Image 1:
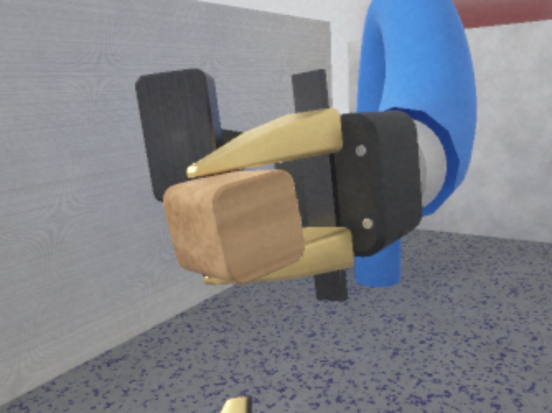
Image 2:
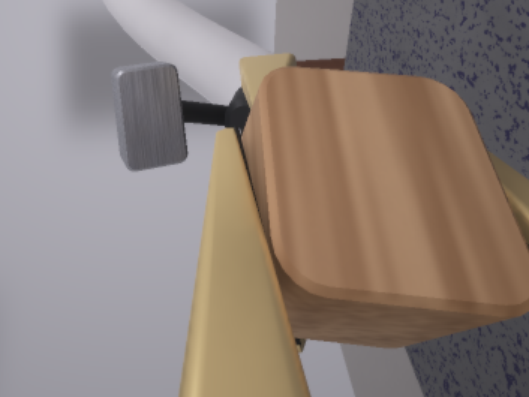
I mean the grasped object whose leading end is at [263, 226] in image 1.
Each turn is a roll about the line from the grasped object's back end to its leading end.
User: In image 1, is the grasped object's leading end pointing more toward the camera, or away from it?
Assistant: Toward
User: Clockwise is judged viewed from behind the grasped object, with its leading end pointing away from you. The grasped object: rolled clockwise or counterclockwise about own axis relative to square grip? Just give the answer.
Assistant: Clockwise
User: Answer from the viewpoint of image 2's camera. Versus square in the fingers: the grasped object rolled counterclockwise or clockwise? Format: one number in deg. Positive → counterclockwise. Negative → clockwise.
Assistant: -5.3
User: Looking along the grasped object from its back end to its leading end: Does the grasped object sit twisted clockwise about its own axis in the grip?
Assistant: Yes
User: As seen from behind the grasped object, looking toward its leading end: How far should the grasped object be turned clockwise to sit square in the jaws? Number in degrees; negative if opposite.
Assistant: -5.3
